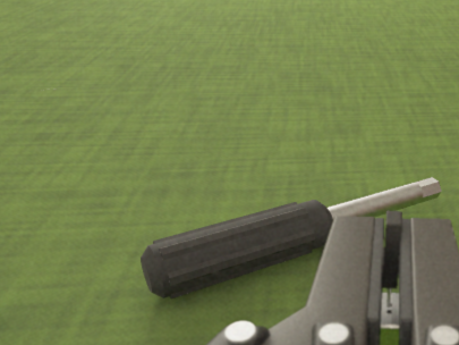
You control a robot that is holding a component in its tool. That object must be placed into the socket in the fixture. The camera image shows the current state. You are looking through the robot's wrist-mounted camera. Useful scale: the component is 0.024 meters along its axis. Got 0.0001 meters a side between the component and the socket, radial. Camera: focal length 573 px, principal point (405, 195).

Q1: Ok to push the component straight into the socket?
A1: Not yet. Move the component 1 mm nearer to the camera. Then slide it straight in.
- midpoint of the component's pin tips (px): (388, 303)
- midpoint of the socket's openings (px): (389, 308)
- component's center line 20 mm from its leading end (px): (393, 233)
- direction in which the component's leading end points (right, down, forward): [-0.07, 0.88, 0.47]
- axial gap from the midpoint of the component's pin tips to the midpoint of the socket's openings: 1 mm
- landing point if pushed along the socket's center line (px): (388, 306)
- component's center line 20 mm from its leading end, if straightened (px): (390, 232)
